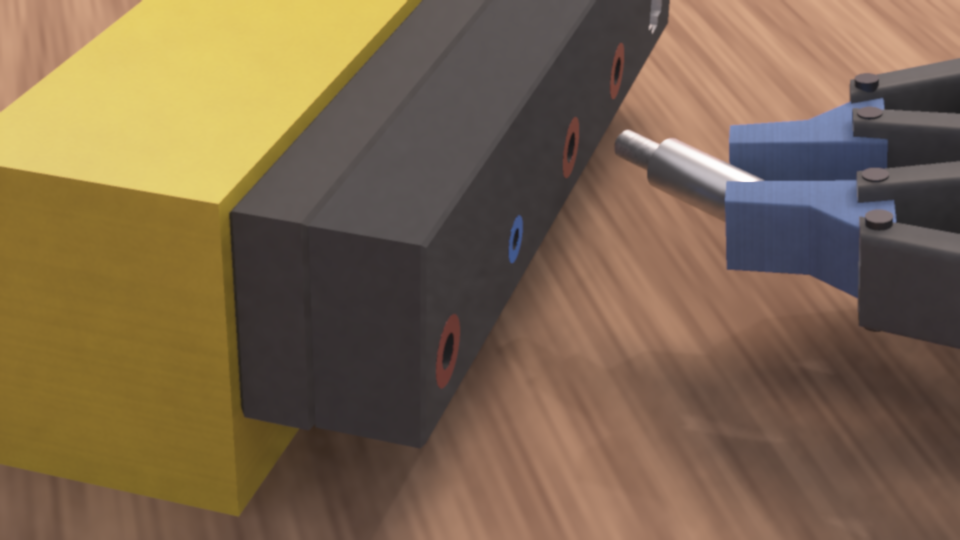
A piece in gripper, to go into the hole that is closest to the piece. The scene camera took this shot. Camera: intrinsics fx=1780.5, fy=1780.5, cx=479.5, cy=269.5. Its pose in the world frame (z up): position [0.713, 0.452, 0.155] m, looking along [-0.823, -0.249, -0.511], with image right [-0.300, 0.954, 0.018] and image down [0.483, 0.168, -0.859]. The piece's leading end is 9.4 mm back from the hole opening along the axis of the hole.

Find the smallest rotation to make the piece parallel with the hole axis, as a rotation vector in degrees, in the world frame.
[1, 0, 29]

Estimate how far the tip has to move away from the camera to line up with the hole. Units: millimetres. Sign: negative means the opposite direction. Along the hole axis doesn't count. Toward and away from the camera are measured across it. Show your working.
Tip at (621, 142), hole at (570, 147)
Gap along the axis ≈ 9.4 mm
Pushed straight in, it lands at (573, 134)
Its miss has a component of 0.8 px farther from the camera
Scale that way ≈ 1.1 px/mm
Offset = 0.8 / 1.1 = 0.7 mm
So: -0.7

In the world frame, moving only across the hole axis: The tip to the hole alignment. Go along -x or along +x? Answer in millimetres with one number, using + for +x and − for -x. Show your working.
Move down in the image ≈ 2.5 mm, along [0.46, 0.00, -0.89]
Move farther from the camera ≈ -0.7 mm, along [-0.89, 0.00, -0.46]
x: 2.5 × 0.46 + -0.7 × -0.89 = 1.8 mm
So: 1.8

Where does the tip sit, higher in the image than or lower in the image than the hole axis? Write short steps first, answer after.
Tip at (621, 142), hole at (570, 147)
Gap along the axis ≈ 9.4 mm
Pushed straight in, it lands at (573, 134)
Its miss has a component of 13.1 px up in the image
Scale that way ≈ 5.22 px/mm
Offset = 13.1 / 5.22 = 2.5 mm
So: higher

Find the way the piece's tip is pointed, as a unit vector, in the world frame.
[-0.48, -0.88, 0.02]

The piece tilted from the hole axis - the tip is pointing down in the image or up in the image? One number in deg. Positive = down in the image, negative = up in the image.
-14

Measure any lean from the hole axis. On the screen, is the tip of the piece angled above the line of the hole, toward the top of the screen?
Yes

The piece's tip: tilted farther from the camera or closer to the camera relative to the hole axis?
farther

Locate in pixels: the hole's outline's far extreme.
(574, 148)

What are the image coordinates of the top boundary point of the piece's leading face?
(624, 132)

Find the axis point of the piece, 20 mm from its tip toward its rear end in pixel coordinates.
(701, 180)

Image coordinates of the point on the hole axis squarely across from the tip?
(618, 155)

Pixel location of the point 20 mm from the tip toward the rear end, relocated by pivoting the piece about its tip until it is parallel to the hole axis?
(724, 158)

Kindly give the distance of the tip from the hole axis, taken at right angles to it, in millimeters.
2.6 mm
